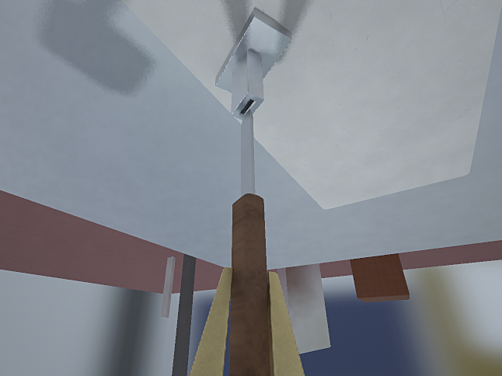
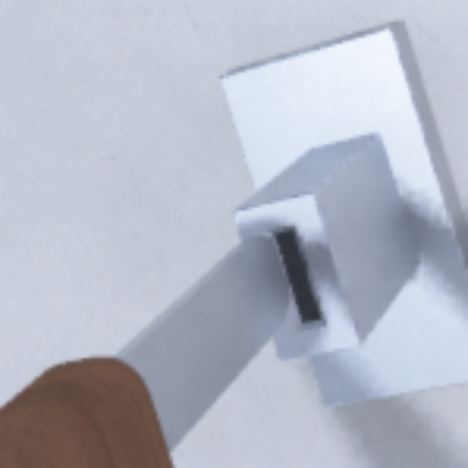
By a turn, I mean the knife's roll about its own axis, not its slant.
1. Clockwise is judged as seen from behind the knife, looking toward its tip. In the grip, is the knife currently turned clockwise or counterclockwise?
Clockwise

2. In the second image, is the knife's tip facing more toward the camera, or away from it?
Away

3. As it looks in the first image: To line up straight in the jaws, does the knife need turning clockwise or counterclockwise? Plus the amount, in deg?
26° counterclockwise
